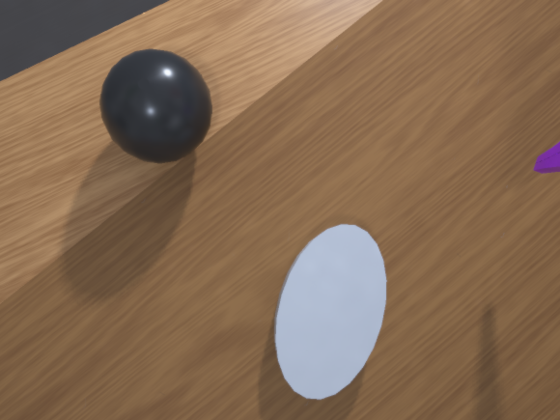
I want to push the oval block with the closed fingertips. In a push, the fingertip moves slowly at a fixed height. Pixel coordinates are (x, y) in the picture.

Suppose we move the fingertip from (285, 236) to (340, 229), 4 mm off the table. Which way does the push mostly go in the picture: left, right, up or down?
right

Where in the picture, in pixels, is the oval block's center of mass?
(328, 308)

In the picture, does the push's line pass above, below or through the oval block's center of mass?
Above it

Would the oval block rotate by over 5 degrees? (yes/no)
yes
